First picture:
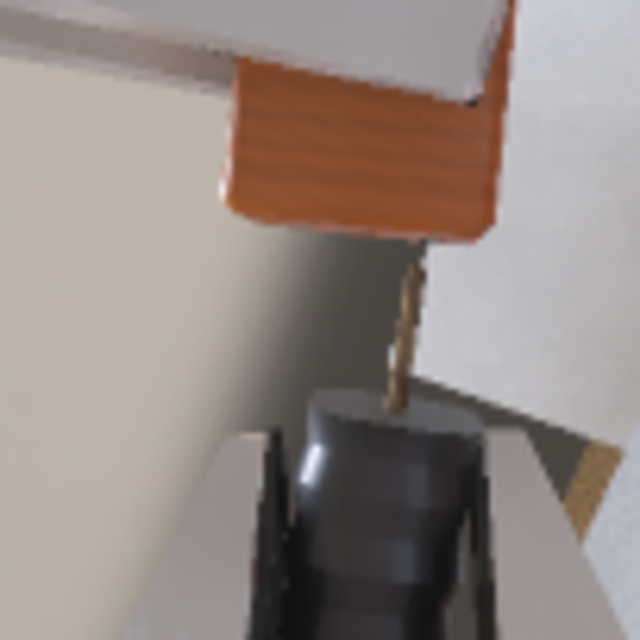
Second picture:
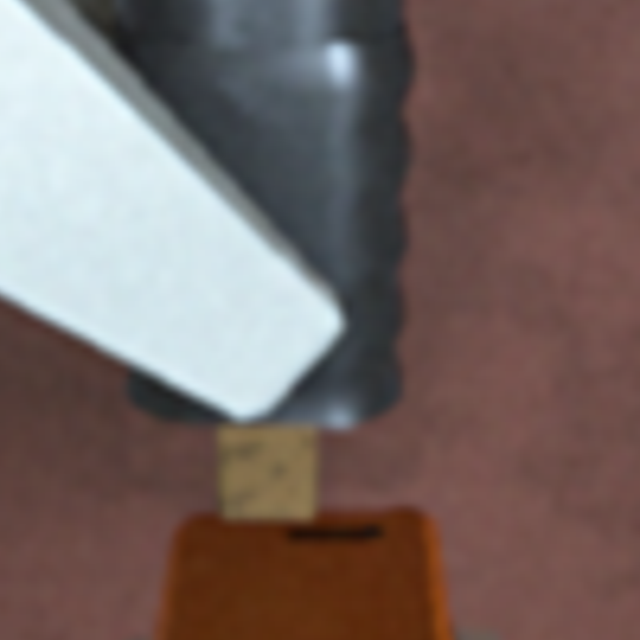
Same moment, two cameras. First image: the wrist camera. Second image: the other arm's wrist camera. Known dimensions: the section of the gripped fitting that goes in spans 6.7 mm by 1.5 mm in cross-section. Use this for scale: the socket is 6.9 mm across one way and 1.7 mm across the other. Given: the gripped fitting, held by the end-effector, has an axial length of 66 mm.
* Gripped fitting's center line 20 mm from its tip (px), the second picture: [264, 247]
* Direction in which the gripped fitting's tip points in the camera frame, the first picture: [0.16, -0.99, 0.04]
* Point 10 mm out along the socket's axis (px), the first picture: [418, 366]
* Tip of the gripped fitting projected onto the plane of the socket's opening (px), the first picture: [421, 236]
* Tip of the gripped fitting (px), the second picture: [267, 513]
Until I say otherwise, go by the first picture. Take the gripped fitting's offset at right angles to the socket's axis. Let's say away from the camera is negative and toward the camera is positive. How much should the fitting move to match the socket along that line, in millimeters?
-4.6 mm
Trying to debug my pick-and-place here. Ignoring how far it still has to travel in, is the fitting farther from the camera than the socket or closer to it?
Closer
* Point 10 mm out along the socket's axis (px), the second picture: [330, 406]
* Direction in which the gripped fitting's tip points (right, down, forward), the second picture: [-0.01, 0.87, 0.49]
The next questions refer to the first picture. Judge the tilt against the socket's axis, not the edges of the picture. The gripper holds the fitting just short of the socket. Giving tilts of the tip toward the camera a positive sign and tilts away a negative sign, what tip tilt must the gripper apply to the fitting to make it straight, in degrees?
-3°
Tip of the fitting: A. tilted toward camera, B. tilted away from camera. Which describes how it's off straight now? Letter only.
A
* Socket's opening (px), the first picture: [431, 239]
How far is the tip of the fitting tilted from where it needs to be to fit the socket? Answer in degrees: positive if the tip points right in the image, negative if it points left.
+3°
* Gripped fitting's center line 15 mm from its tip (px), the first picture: [387, 463]
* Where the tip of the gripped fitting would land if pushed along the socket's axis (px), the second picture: [268, 541]
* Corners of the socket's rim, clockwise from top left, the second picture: [287, 528], [384, 525], [384, 538], [286, 541]
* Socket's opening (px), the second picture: [335, 533]
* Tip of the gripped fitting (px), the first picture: [418, 266]
